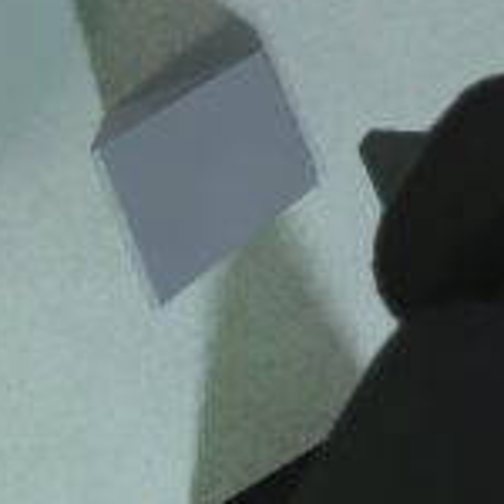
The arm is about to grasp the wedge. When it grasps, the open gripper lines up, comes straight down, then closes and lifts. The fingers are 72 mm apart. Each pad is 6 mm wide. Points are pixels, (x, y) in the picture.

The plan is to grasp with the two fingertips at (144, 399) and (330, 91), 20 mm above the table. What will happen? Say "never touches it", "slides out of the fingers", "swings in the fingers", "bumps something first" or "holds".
slides out of the fingers
